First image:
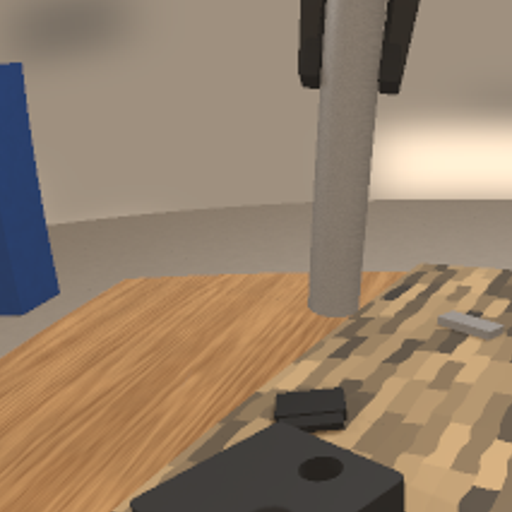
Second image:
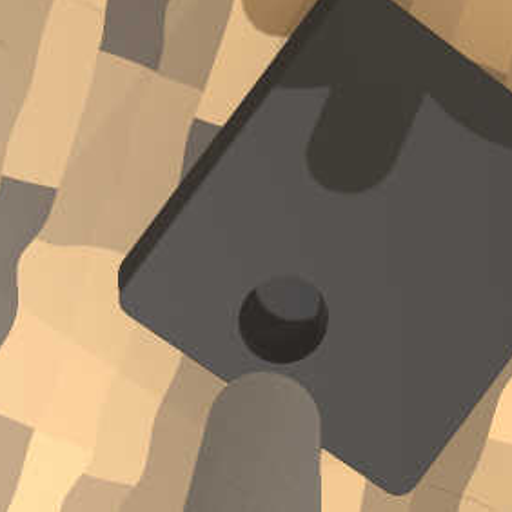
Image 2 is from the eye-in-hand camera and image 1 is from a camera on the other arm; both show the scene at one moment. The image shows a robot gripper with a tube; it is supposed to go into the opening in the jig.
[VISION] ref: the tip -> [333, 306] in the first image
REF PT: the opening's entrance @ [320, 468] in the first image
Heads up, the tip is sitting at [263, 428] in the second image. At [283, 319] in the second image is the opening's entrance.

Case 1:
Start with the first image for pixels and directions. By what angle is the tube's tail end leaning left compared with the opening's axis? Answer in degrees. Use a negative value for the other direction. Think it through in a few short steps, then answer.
Tip at [333, 306]
50 mm back along its center line: [343, 157]
If it were straight, that would be at [321, 154]
The difference has a component of 21.7 px right
At about 3.3 px/mm, that's 21.7 / 3.3 = 6.6 mm
Its tail end leans asin(6.6 / 50) = 8° that way, so its tip points left
So: -8
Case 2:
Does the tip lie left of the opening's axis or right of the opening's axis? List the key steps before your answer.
Tip at [333, 306], opening at [320, 468]
Gap along the axis ≈ 66.8 mm
Pushed straight in, it lands at [348, 476]
Its miss has a component of 26.8 px right
Scale that way ≈ 2.63 px/mm
Offset = 26.8 / 2.63 = 10.2 mm
So: right
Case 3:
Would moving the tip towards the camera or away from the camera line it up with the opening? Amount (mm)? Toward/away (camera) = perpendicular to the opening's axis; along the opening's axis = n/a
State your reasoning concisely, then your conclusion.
The first image: tip at [333, 306], opening at [320, 468]
The second image: tip at [263, 428], opening at [283, 319]
Let g be the gap along the axis, d the offset away from the first image's camera, and s the offset to the right in the first image
s ≈ 10.2 mm
In the first image it looks 52.2 mm out along the axis: 0.84 g + 0.54 d - 0.01 s = 52.2
In the second image it looks 13.4 mm out along the axis: 0.33 g + 0.93 d - 0.17 s = 13.4
Solving: g = 67.1 mm, d = -7.5 mm
So: away, 7.5 mm
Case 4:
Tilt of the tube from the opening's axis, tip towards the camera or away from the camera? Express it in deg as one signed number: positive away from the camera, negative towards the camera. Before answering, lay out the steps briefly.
If it were straight, the tube would be seen about 72° from end-on
It's seen about 65° from end-on
Its tail end leans 72 - 65 = 7° towards the camera, so its tip points away from the camera
So: 7
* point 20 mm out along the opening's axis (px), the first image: [315, 423]
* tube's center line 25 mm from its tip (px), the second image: [256, 488]
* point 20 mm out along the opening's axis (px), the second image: [297, 354]
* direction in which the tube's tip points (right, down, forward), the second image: [0.01, -0.01, 1.00]
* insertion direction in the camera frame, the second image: [-0.14, -0.10, 0.99]
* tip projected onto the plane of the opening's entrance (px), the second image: [225, 294]
